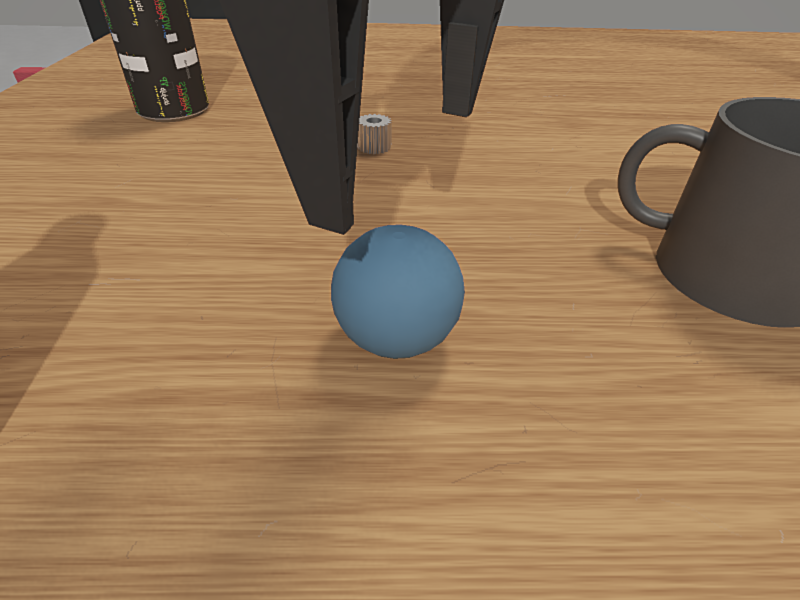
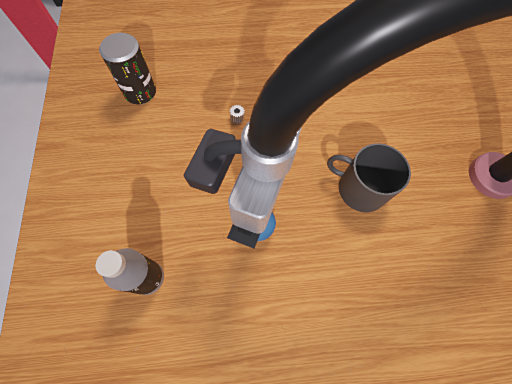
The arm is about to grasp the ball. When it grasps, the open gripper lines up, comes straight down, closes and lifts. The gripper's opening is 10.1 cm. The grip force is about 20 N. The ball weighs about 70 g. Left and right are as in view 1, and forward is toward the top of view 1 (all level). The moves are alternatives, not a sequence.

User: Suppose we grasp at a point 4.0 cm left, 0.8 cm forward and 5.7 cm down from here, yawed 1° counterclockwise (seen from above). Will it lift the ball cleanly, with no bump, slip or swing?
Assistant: No

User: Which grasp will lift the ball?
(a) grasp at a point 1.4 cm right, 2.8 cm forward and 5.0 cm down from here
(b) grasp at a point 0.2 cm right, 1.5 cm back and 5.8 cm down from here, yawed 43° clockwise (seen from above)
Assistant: (b)

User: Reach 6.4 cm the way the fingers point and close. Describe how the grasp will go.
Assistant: It's held firmly, and lifts cleanly.

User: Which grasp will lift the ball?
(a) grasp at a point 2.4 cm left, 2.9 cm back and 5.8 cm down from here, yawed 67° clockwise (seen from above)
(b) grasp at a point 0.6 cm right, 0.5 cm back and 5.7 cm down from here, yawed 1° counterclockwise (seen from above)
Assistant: (b)
